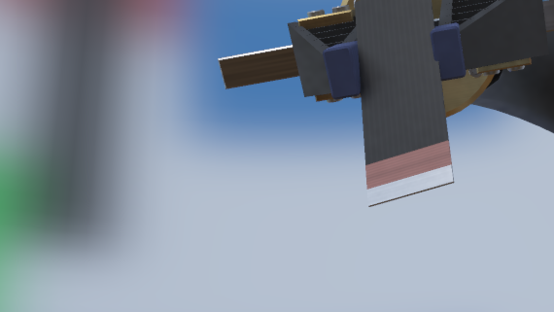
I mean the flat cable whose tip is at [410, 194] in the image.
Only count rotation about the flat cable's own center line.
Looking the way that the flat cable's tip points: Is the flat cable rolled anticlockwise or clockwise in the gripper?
clockwise

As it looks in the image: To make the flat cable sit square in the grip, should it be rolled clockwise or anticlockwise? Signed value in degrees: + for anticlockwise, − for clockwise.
-13
